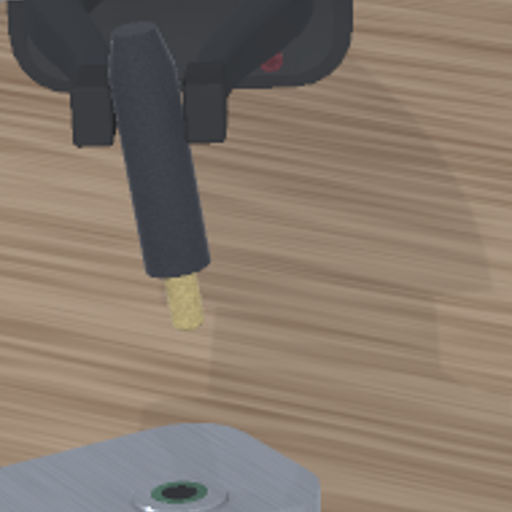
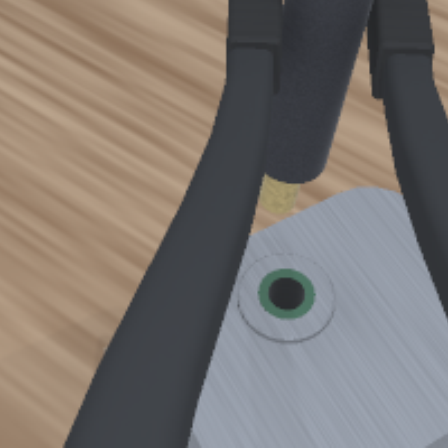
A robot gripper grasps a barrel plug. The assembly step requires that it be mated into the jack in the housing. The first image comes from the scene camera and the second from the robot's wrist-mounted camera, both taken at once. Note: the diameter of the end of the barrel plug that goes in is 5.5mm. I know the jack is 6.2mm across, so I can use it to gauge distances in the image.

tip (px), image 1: [189, 326]
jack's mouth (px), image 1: [179, 492]
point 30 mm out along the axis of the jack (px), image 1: [170, 325]
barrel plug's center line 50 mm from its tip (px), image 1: [136, 42]
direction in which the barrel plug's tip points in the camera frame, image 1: [0.13, 0.92, 0.37]
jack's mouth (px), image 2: [286, 293]
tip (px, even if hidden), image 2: [276, 202]
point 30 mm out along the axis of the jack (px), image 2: [296, 178]
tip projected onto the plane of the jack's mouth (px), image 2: [268, 311]
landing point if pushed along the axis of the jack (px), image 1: [197, 484]
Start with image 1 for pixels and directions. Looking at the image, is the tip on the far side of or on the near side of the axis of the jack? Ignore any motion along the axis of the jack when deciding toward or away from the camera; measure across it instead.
far side
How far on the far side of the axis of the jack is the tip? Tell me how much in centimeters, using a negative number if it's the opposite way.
0.32
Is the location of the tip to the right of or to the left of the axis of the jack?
right
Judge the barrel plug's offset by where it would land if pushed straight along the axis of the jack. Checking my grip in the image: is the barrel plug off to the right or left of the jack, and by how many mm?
Right, 3.2 mm
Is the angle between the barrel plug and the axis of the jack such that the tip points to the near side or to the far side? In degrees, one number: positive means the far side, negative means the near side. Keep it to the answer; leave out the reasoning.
1
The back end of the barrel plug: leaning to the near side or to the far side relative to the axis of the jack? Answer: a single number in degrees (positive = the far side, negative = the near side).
-1
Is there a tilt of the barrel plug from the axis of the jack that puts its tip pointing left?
no
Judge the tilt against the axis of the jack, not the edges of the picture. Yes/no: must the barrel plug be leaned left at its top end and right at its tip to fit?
no
